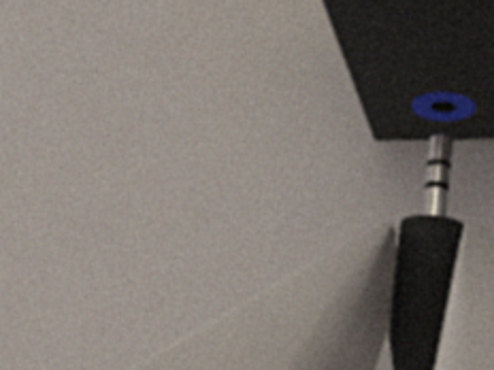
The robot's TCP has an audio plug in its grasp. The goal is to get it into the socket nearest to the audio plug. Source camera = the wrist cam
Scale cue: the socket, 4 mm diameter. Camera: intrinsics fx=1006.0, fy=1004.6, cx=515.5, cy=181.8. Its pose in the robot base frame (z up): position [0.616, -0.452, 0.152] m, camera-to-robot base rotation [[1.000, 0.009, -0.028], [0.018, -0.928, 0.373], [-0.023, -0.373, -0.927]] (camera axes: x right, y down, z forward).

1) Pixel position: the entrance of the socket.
(443, 106)

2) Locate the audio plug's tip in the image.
(441, 136)

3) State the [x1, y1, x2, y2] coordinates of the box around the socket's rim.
[430, 101, 457, 112]

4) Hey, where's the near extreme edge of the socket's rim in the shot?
(443, 100)

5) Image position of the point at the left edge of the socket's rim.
(430, 106)

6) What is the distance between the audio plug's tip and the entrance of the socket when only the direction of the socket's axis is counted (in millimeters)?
6.2 mm

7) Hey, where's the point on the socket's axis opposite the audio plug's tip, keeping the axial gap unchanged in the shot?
(442, 144)

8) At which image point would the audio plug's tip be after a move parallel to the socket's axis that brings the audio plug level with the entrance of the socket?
(442, 99)

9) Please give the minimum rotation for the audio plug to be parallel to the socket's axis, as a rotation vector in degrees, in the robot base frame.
[0, 0, 3]

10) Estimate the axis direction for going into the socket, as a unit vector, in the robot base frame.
[-0.02, 1.00, 0.00]

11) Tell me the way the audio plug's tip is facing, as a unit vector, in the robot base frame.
[0.04, 1.00, 0.00]

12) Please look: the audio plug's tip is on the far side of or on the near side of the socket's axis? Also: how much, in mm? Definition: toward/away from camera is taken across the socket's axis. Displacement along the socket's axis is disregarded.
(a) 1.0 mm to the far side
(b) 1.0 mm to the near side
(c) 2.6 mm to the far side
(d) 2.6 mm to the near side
d

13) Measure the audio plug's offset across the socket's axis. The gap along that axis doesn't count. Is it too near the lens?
Yes

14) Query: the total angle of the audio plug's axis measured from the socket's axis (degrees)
3.4 deg
